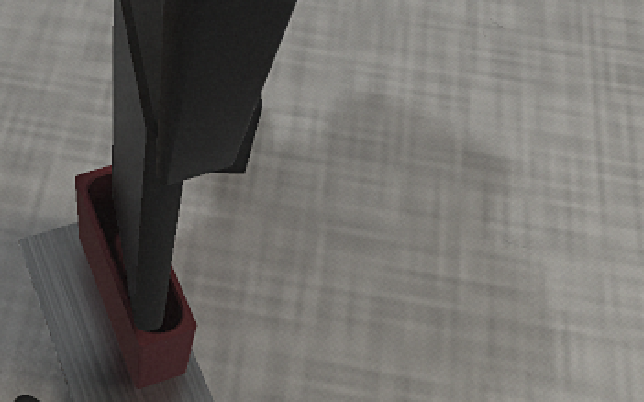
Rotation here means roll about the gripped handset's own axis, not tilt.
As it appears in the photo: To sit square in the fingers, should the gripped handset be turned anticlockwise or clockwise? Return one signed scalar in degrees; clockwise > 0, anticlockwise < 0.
-11

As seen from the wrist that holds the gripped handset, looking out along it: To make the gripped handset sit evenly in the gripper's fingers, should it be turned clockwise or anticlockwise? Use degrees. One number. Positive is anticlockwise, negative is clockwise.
11

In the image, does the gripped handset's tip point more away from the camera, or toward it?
away
